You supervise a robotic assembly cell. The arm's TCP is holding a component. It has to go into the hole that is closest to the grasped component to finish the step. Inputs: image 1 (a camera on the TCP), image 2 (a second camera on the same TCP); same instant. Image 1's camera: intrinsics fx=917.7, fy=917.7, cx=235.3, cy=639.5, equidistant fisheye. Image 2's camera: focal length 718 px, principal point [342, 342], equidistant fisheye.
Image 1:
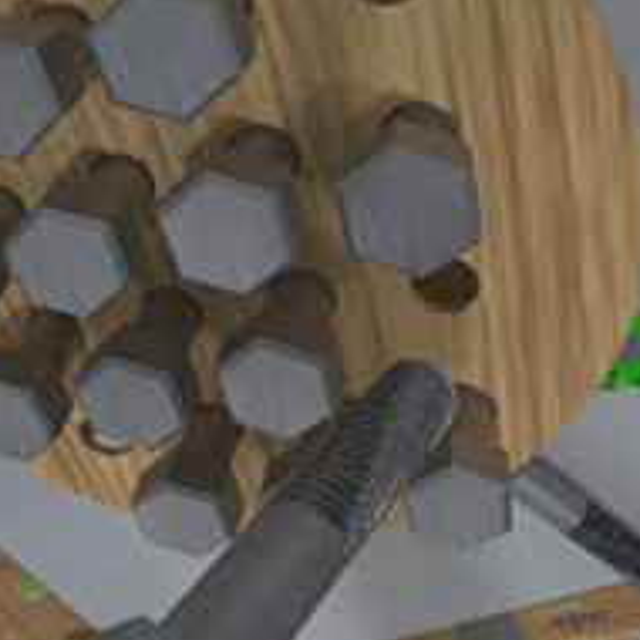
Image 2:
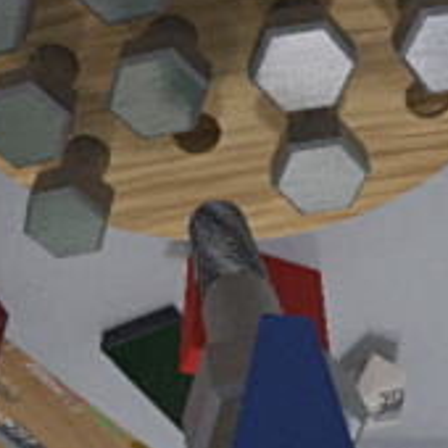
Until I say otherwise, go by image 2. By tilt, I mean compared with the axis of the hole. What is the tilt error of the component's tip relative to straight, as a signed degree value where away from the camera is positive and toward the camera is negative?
+19°
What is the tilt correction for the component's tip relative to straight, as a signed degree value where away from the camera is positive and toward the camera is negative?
-19°
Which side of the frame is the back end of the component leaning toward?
Right
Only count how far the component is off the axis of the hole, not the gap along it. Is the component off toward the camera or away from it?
toward
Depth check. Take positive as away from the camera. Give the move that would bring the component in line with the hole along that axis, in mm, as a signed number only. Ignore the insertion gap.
+4.0
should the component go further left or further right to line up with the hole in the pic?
further left
